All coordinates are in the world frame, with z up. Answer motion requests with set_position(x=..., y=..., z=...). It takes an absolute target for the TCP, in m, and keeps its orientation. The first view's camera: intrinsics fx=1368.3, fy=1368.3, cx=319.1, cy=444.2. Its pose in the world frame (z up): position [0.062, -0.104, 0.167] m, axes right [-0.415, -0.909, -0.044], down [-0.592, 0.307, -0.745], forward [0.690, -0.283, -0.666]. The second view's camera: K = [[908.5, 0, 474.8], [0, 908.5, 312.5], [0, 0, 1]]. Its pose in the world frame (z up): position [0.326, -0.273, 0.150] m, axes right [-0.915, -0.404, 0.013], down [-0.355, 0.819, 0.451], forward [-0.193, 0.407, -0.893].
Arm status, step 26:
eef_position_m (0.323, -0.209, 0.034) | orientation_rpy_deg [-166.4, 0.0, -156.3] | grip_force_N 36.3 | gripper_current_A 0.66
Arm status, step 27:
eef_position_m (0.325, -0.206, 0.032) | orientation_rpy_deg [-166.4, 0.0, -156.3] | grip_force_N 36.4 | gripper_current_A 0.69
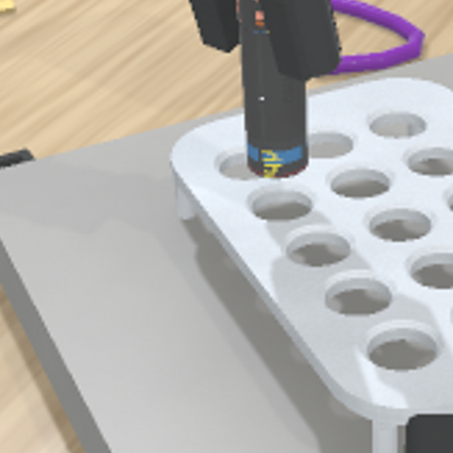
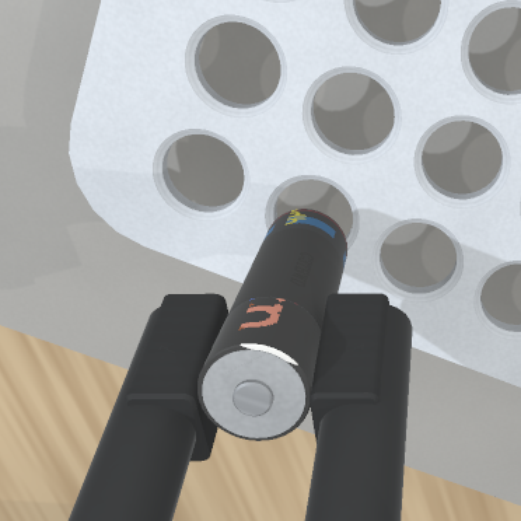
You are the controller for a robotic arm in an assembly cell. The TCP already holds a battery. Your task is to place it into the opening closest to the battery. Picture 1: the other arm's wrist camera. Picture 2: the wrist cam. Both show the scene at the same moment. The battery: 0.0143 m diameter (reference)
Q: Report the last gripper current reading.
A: 0.69 A
